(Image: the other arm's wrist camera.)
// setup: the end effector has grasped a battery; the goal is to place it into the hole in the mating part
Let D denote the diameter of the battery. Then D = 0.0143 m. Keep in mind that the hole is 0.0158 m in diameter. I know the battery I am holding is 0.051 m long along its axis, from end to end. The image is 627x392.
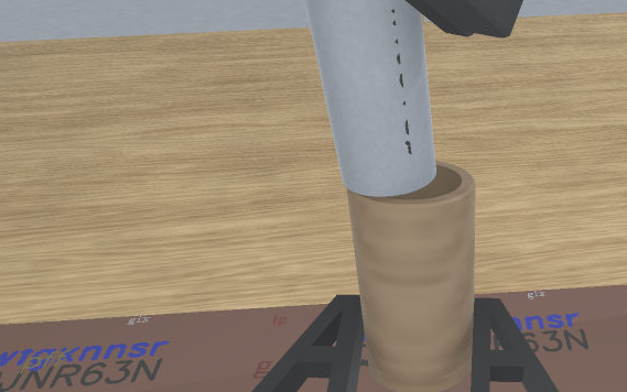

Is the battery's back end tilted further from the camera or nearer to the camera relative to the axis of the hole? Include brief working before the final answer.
Tip at (390, 176)
20 mm back along its center line: (368, 34)
If it were straight, that would be at (378, 31)
The difference has a component of 2.0 px nearer to the camera
At about 1.23 px/mm, that's 2.0 / 1.23 = 1.6 mm
Its back end leans asin(1.6 / 20) = 5° that way, so its tip points further from the camera
So: Nearer
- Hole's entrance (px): (411, 179)
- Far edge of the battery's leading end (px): (389, 157)
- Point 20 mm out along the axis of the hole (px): (403, 37)
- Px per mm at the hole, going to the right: 6.5

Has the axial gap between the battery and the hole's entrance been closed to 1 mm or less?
Yes
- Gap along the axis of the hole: 0.8 mm
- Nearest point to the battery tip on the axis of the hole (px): (411, 174)
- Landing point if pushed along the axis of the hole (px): (390, 181)
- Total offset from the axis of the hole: 3.3 mm
